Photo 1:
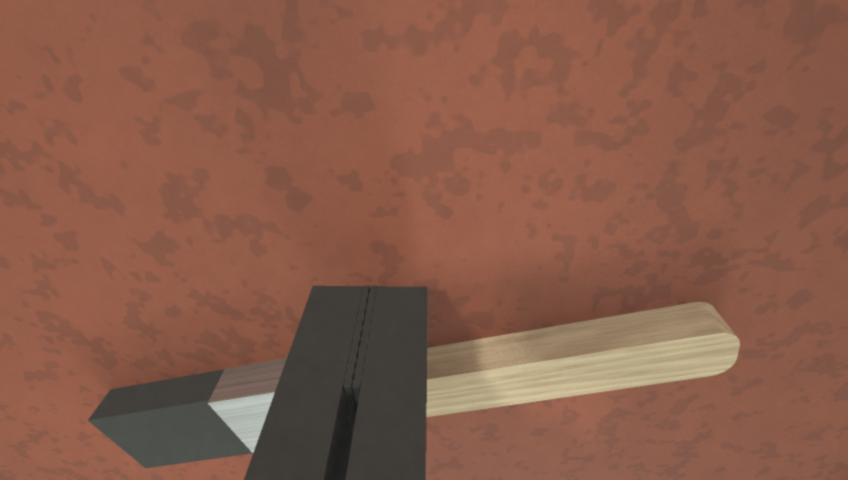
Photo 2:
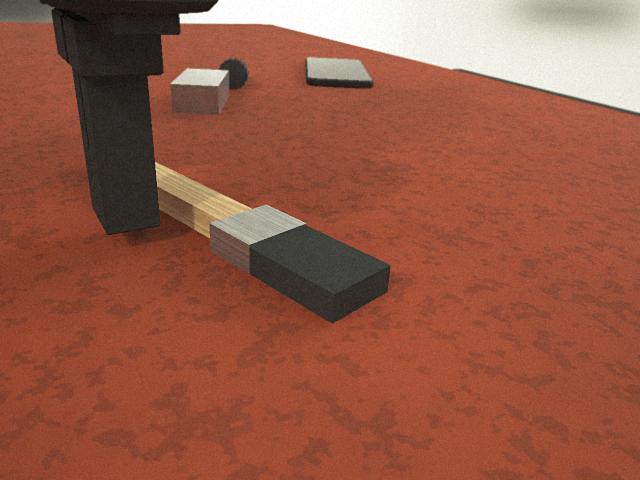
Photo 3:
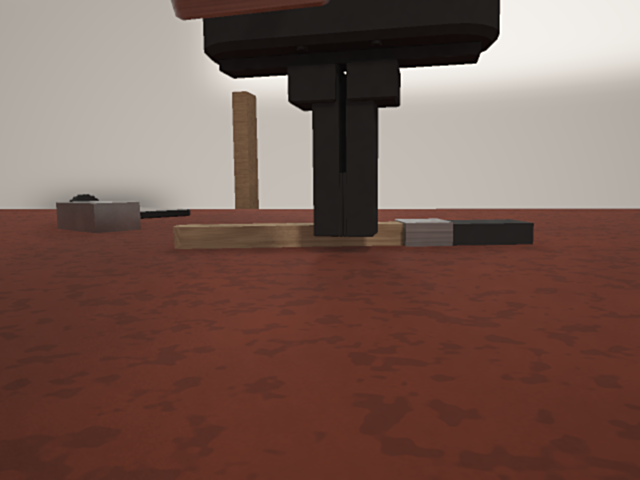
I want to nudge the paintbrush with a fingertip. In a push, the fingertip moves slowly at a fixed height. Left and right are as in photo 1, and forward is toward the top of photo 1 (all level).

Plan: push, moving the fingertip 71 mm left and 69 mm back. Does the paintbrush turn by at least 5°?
Yes.
